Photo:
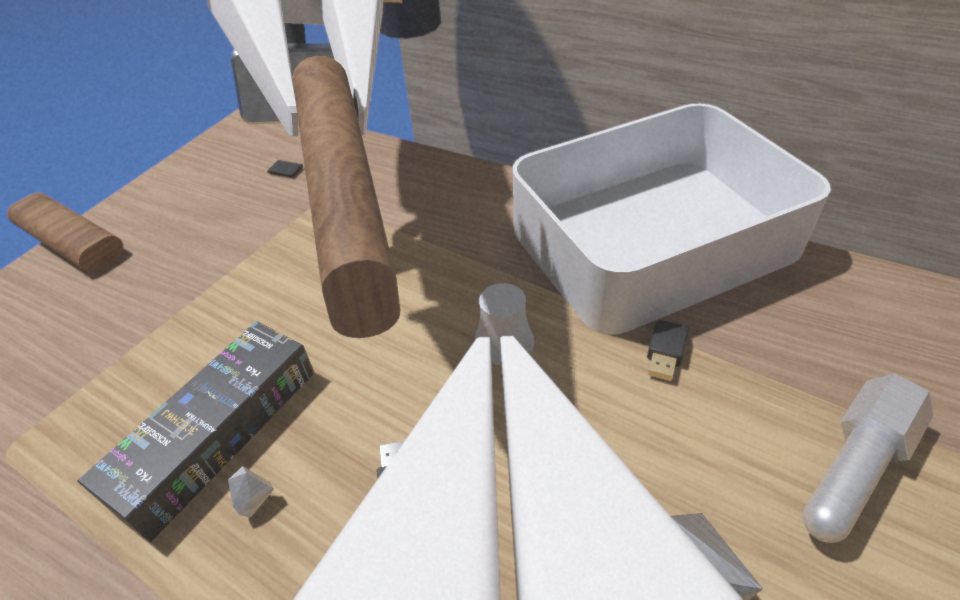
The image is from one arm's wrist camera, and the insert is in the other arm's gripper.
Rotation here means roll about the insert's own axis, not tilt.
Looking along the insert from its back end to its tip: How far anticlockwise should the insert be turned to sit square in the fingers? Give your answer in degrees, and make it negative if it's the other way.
8.8

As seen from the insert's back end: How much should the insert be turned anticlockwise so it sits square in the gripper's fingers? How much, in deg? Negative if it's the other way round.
8.8

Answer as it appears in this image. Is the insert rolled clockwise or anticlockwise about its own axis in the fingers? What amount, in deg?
Anticlockwise, 8.8°

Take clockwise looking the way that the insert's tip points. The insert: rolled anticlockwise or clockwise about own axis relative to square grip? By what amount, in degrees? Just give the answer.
Clockwise, 8.8°
